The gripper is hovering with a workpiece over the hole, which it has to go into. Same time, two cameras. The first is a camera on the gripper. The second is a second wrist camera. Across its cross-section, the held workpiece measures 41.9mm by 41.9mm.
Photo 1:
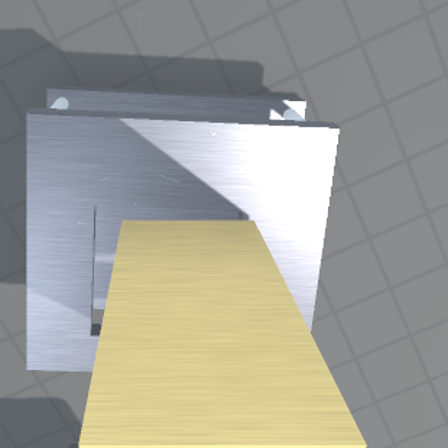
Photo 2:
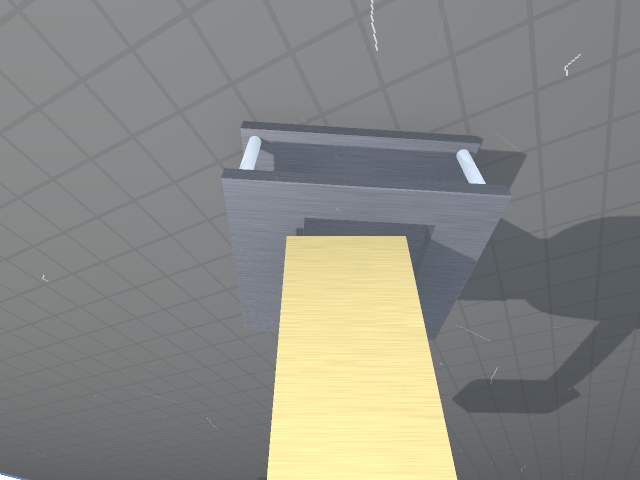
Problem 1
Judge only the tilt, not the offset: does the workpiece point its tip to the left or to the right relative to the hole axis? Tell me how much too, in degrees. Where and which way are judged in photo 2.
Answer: Left, 1°

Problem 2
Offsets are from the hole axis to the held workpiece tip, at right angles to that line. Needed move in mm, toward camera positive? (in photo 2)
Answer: -1.4 mm

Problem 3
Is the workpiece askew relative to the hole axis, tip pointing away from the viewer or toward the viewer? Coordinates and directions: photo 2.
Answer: Toward

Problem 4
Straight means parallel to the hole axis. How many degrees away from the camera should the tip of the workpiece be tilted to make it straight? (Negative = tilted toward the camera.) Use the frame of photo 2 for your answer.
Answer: 5°

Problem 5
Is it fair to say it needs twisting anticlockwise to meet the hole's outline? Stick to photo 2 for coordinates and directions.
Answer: No

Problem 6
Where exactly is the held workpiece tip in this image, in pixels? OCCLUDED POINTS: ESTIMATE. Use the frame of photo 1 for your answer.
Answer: (187, 281)

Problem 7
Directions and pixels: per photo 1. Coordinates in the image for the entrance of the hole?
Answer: (164, 275)

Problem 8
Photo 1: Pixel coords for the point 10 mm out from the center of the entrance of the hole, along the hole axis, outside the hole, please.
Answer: (165, 293)

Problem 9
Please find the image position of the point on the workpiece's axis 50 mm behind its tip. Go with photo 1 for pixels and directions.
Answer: (199, 386)

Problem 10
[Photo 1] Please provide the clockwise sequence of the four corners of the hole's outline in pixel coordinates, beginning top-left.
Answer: (94, 205), (243, 211), (230, 340), (90, 335)

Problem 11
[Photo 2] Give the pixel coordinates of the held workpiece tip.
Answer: (343, 268)

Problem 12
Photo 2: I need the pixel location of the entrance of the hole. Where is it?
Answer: (361, 265)

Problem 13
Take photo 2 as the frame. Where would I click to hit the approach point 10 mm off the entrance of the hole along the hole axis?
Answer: (362, 285)

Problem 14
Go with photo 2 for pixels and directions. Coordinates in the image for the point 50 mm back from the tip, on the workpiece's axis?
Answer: (350, 400)

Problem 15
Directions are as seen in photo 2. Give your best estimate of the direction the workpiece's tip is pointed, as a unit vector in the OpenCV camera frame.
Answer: [0.00, -0.75, 0.66]

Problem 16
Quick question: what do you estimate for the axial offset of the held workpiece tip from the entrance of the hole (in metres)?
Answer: 0.0024 m

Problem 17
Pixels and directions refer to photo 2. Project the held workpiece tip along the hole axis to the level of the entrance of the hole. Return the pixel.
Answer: (343, 264)

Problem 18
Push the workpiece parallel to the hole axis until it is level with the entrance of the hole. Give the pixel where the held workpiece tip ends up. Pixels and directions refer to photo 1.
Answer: (186, 276)

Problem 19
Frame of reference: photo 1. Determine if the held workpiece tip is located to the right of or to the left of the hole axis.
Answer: Right

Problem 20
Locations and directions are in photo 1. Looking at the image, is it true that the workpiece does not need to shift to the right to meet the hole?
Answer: Yes

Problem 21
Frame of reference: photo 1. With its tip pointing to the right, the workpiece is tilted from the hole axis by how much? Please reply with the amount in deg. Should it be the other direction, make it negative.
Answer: 1
